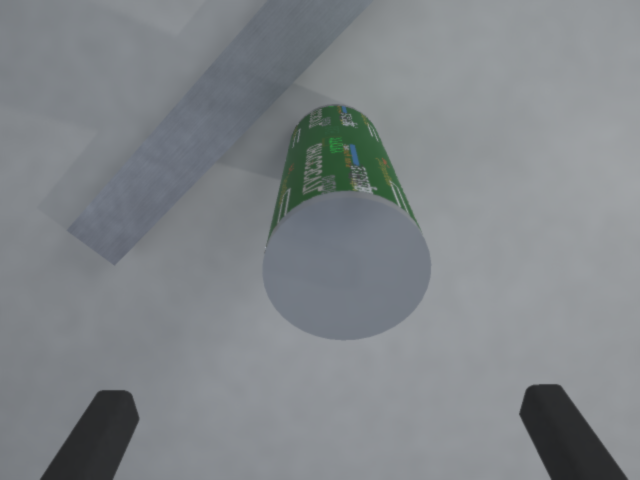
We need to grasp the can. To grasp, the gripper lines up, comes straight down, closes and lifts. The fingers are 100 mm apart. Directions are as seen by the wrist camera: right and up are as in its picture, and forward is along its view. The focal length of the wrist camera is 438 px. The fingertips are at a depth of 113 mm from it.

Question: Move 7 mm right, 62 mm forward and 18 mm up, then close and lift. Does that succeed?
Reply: No.

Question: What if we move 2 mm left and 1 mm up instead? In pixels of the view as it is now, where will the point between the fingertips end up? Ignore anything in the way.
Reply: [319, 400]

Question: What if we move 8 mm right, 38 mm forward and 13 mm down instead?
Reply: [349, 400]

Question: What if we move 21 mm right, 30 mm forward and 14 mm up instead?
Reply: [389, 326]

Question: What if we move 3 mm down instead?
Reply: [328, 415]

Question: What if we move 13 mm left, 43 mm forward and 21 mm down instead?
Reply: [290, 417]

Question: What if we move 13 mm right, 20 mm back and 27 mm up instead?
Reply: [392, 311]

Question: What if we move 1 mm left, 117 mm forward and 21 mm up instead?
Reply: [321, 280]
